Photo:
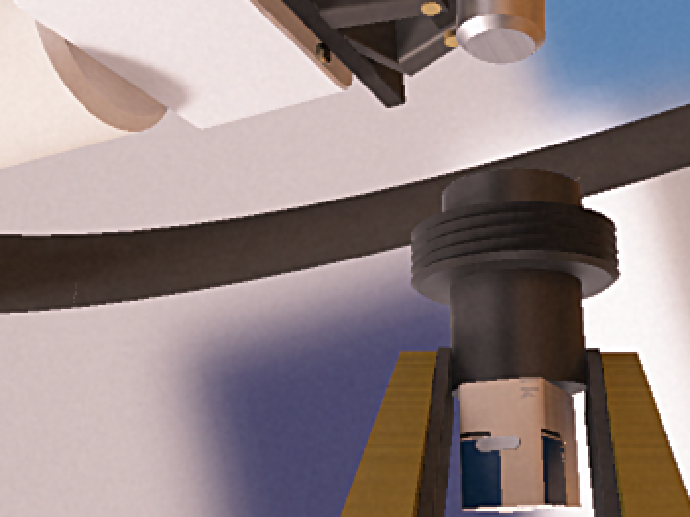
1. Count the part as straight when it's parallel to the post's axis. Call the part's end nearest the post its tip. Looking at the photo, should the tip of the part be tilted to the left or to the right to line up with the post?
To the right.
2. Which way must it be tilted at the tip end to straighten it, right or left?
right
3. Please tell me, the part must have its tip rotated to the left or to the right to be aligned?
To the right.
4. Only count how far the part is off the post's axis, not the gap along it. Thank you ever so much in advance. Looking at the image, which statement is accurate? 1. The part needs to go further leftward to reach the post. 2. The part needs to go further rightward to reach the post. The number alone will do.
1
